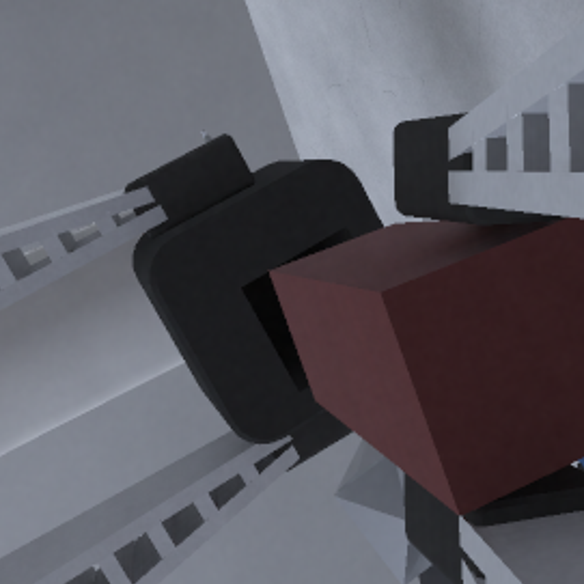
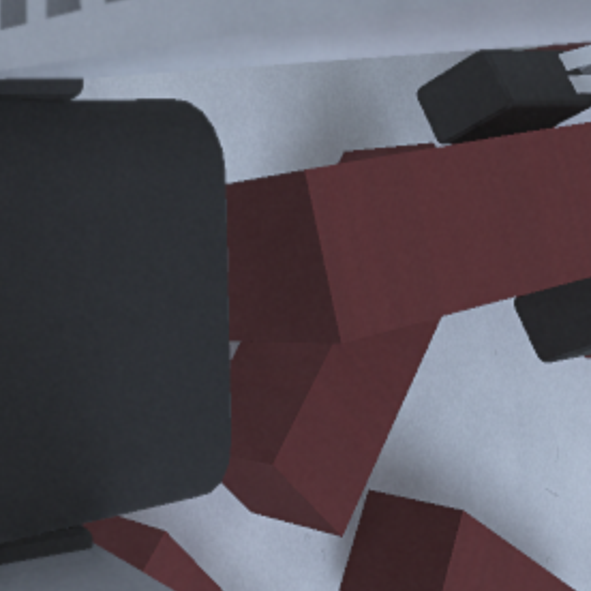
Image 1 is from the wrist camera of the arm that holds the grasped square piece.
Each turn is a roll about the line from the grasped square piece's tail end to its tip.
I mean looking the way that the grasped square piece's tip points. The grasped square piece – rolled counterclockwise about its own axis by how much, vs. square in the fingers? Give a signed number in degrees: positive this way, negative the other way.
17.3
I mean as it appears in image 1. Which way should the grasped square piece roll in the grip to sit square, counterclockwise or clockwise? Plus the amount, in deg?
17.3 deg clockwise
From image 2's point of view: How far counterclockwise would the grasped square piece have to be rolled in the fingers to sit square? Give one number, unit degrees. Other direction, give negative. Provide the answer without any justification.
17.3
